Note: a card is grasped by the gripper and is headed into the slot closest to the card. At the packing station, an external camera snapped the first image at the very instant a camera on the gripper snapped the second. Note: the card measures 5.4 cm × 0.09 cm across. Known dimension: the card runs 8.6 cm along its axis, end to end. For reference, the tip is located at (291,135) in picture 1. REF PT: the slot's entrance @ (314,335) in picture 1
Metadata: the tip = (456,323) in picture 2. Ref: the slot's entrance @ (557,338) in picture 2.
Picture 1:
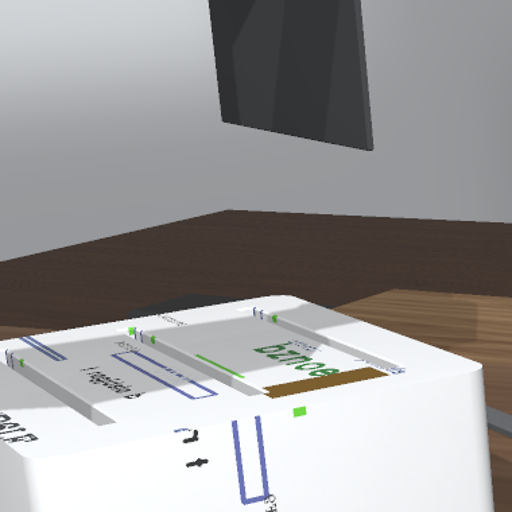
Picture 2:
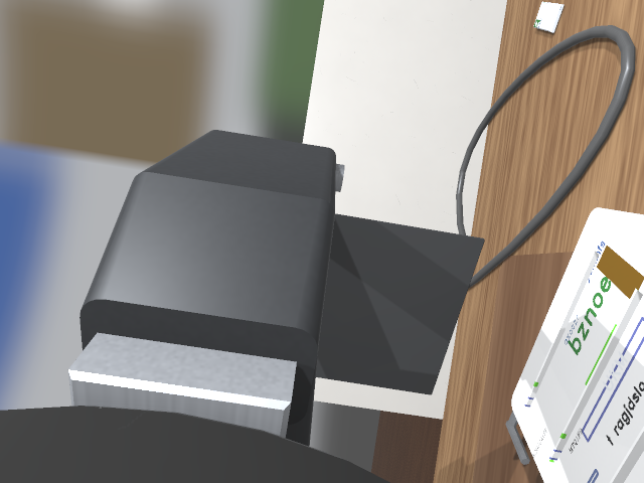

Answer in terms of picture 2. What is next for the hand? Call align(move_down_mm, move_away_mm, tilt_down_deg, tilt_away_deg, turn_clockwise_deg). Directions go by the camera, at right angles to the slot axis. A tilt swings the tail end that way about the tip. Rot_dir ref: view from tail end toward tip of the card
align(-0.2, 0.0, 1, 0, 0)
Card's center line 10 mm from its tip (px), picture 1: (284,65)
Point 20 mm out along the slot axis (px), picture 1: (300,203)
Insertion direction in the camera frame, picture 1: [0.05, 0.96, 0.26]
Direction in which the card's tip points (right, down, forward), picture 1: [0.05, 0.96, 0.27]
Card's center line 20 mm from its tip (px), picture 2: (387,312)
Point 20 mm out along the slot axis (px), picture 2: (490,327)
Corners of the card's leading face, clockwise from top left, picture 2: (482,243), (483,244), (433,391), (432,389)
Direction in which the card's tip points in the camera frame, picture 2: [0.99, 0.16, 0.03]
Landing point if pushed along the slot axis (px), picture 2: (557,338)
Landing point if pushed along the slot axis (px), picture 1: (313,335)
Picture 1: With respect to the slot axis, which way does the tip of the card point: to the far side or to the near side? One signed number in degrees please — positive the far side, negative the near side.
1
